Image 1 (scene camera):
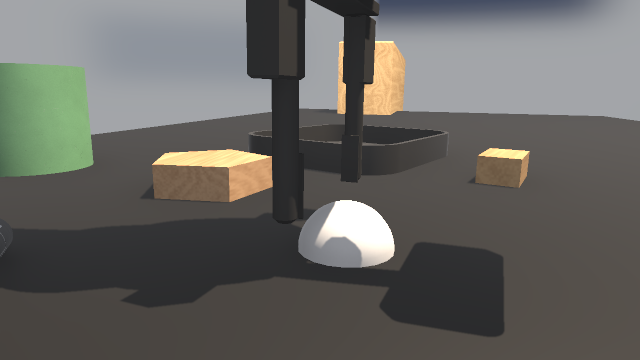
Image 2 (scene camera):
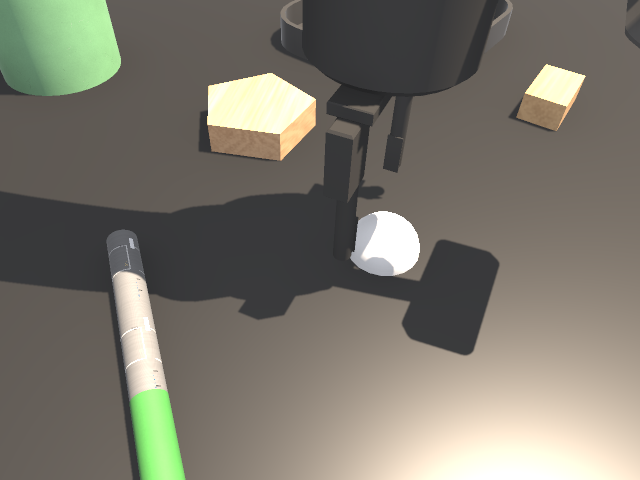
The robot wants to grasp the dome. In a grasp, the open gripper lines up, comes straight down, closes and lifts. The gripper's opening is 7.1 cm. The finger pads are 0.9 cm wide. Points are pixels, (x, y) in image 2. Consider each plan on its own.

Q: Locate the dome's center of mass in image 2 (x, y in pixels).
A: (384, 238)

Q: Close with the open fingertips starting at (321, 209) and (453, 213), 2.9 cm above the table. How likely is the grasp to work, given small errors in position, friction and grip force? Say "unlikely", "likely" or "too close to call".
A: unlikely

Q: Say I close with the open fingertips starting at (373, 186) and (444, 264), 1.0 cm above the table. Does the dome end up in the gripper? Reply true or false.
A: false
